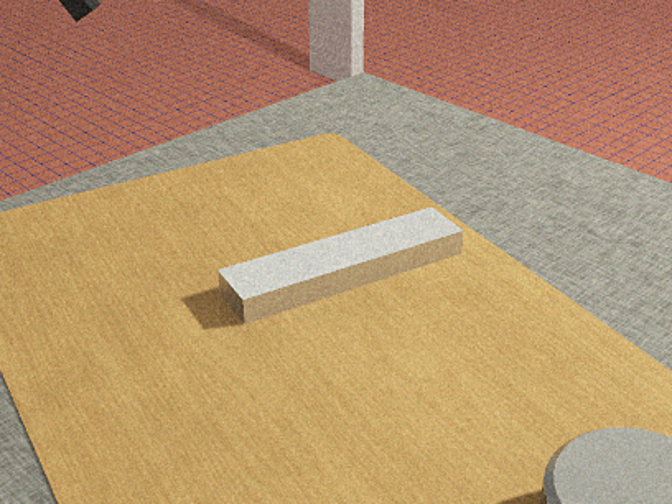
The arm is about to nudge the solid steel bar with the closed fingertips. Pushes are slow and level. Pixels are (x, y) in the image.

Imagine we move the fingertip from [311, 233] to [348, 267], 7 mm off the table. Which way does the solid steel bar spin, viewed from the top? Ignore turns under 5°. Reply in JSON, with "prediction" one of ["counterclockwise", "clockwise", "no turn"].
{"prediction": "no turn"}
